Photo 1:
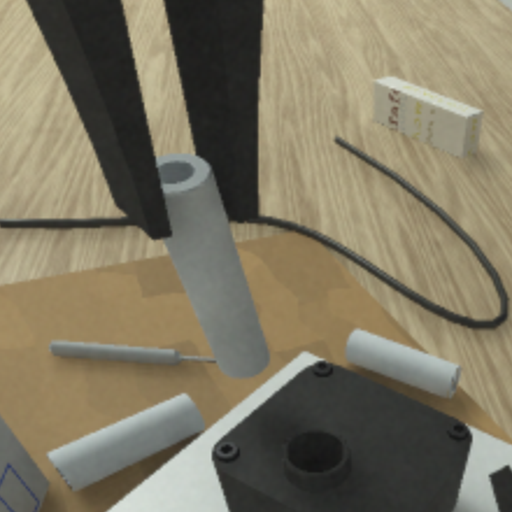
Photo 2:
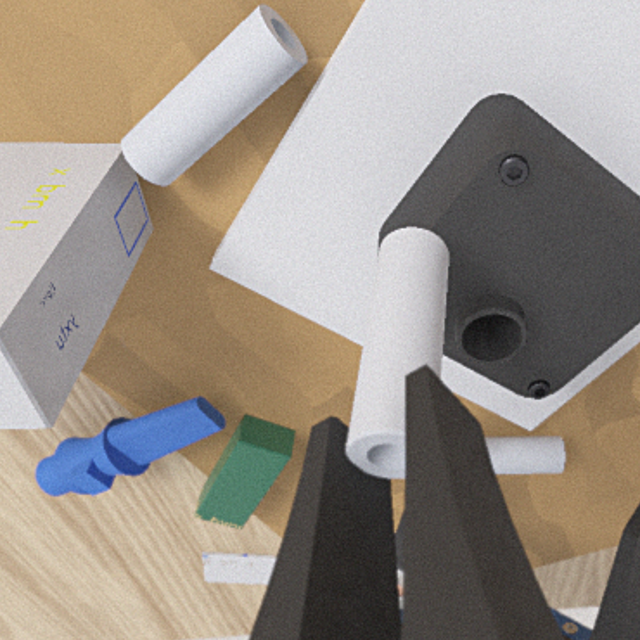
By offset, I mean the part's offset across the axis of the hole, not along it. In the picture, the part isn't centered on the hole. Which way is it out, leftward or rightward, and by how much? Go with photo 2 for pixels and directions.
Leftward, 15 mm

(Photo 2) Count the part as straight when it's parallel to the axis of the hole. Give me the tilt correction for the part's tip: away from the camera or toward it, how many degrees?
Away from the camera, 7°

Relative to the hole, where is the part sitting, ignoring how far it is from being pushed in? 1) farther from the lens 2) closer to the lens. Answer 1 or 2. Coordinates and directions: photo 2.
2

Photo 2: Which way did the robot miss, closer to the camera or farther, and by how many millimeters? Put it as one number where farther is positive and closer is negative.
-31 mm

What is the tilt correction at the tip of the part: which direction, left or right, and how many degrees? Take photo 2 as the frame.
Left, 7°
